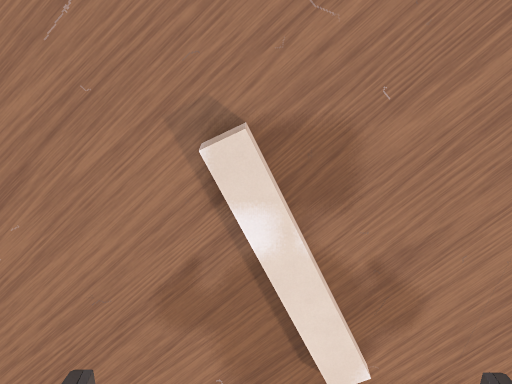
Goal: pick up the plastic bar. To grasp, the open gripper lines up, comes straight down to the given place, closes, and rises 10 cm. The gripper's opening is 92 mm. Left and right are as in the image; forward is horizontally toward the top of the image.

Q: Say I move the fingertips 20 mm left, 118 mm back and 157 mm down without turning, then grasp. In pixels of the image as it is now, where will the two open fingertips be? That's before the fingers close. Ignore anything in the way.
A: [165, 337] and [308, 338]

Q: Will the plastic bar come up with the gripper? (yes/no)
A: no
